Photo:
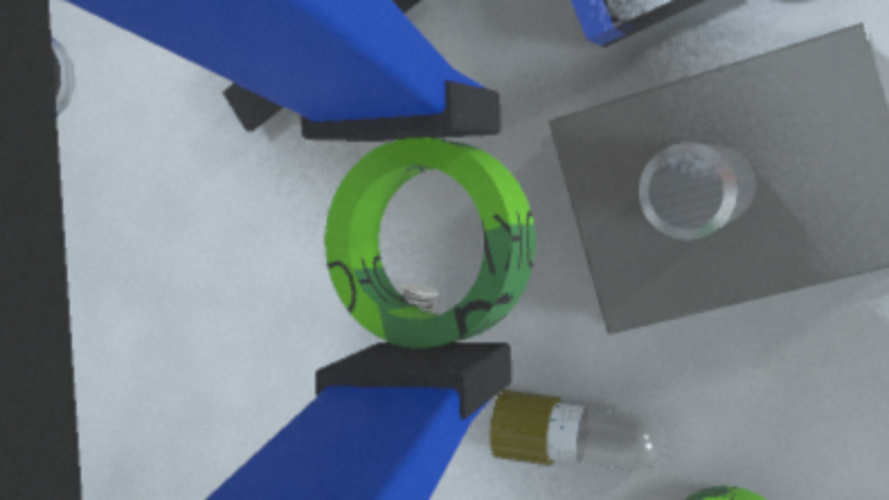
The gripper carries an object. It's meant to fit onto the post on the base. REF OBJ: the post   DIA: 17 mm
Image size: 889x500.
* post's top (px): [685, 191]
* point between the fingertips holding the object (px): [437, 240]
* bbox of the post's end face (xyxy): [648, 154, 723, 228]
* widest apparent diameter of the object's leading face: 200 px
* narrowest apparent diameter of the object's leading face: 178 px
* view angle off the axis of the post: 7°
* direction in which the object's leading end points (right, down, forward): [0.42, -0.01, 0.91]
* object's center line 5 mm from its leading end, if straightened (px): [431, 243]
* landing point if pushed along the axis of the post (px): [489, 230]
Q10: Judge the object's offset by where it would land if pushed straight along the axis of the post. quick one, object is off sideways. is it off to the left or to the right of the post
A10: to the left
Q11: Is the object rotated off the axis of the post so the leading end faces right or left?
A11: right
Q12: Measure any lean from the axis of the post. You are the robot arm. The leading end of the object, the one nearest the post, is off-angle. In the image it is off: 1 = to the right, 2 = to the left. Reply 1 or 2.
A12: 1
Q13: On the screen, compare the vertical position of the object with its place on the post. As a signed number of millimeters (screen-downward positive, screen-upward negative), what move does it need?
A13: -8 mm
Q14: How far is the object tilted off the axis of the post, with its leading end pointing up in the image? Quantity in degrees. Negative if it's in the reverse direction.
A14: -3
